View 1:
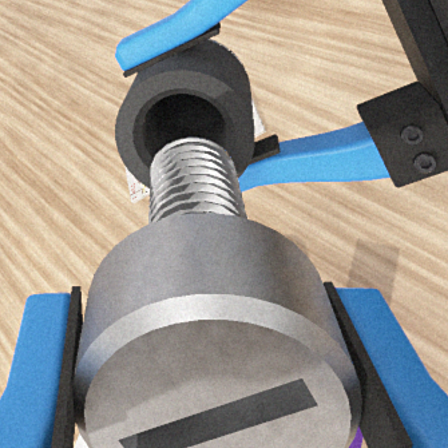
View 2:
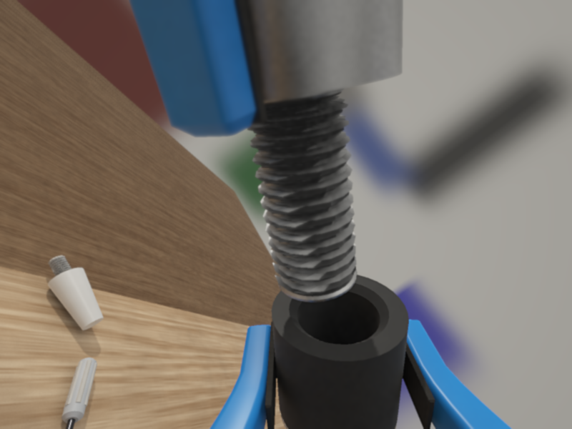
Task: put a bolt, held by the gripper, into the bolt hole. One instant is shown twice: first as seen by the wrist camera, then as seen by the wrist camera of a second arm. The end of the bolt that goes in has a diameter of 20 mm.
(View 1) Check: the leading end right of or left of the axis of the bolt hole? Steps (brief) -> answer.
Leading end at [192, 173], bolt hole at [183, 137]
Gap along the axis ≈ 10.0 mm
Pushed straight in, it lands at [195, 154]
Its miss has a component of 14.6 px right
Scale that way ≈ 4.12 px/mm
Offset = 14.6 / 4.12 = 3.5 mm
Final answer: right
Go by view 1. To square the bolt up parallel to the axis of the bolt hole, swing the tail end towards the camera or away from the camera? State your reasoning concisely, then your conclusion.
If it were straight, the bolt would be seen about 28° from end-on
It's seen about 31° from end-on
Its tail end leans 31 - 28 = 3° away from the camera, so its leading end points towards the camera
Final answer: towards
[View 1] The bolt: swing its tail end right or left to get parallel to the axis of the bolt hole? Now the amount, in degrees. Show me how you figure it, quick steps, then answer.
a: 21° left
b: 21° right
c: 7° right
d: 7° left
Leading end at [192, 173]
50 mm back along its center line: [208, 348]
If it were straight, that would be at [171, 332]
The difference has a component of 39.2 px right
At about 6.87 px/mm, that's 39.2 / 6.87 = 5.7 mm
Its tail end leans asin(5.7 / 50) = 7° that way, so its leading end points left
Final answer: d
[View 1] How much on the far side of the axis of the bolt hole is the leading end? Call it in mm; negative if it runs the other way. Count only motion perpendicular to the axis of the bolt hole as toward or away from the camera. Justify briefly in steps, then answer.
View 1: leading end at [192, 173], bolt hole at [183, 137]
View 2: leading end at [316, 276], bolt hole at [337, 307]
Let g be the gap along the axis, d the offset away from view 1's camera, and s the offset to the right in view 1
s ≈ 3.5 mm
In view 1 it looks 7.7 mm out along the axis: 0.42 g + 0.91 d - 0.03 s = 7.7
In view 2 it looks 7.0 mm out along the axis: 0.79 g + 0.27 d - 0.55 s = 7.0
Solving: g = 9.9 mm, d = 4.0 mm
Final answer: +4.0
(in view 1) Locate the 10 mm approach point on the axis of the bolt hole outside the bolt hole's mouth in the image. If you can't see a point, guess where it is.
[180, 155]
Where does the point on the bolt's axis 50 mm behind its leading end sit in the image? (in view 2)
[287, 46]
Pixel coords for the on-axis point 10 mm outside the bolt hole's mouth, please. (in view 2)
[338, 274]
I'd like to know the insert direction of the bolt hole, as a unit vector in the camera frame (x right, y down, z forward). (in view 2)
[0.05, 0.93, 0.36]
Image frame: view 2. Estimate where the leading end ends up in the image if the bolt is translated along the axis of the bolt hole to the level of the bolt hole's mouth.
[317, 309]
